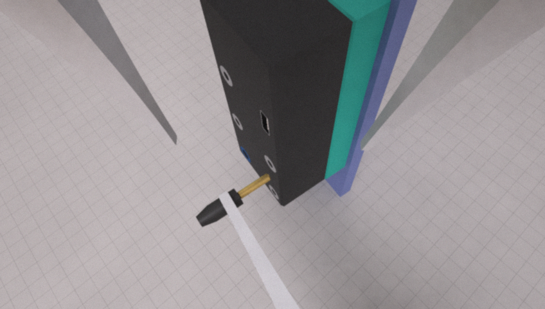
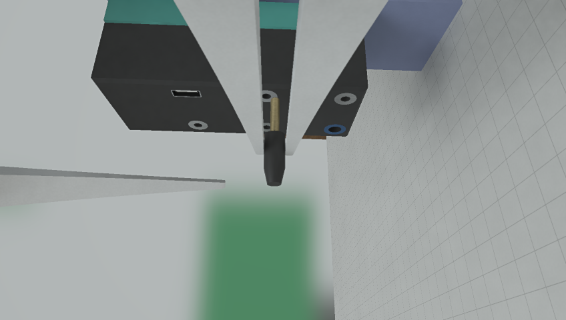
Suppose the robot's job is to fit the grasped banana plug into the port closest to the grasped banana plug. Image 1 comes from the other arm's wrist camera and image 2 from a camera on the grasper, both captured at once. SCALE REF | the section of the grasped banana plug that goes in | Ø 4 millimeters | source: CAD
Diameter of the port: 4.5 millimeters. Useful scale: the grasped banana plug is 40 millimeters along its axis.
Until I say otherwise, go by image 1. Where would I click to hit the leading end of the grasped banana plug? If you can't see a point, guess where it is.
[269, 176]
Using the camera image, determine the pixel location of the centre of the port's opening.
[270, 163]
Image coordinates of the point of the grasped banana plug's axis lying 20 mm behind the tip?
[235, 198]
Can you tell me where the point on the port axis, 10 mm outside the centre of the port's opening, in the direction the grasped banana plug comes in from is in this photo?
[253, 174]
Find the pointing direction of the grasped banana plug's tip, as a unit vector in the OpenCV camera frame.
[0.82, -0.52, 0.23]
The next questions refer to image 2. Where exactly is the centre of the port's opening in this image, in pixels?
[266, 96]
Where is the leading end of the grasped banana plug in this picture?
[275, 98]
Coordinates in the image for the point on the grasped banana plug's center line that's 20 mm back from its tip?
[274, 139]
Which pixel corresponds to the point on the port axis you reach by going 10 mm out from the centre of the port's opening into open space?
[265, 115]
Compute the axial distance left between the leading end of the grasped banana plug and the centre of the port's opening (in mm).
3.4
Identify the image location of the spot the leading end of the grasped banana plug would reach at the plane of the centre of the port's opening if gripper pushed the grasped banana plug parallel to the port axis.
[275, 92]
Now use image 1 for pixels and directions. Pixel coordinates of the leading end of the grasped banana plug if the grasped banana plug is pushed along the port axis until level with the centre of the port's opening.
[274, 172]
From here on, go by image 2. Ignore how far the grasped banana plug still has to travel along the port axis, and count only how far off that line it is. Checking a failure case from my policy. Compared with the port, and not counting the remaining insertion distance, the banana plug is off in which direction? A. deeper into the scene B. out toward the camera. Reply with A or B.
B
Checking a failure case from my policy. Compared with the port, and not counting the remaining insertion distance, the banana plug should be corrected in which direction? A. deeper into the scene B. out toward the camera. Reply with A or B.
A
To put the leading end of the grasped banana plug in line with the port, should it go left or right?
Left
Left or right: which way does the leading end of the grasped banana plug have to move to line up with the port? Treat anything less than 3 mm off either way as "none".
Left
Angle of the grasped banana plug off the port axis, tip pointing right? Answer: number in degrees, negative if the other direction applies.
-1
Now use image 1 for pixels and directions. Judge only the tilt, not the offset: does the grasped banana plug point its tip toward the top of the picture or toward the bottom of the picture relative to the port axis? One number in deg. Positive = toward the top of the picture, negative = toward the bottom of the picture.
0
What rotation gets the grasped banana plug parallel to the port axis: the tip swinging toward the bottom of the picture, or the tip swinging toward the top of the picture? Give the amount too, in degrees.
0 degrees
